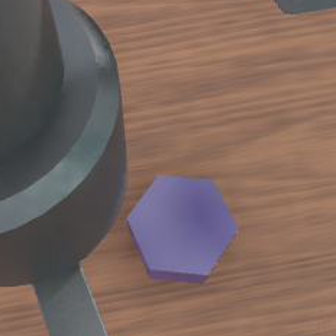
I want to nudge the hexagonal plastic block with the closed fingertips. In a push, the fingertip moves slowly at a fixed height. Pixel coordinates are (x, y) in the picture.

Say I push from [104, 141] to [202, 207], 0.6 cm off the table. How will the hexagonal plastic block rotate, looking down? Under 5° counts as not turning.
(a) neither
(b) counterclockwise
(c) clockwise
c
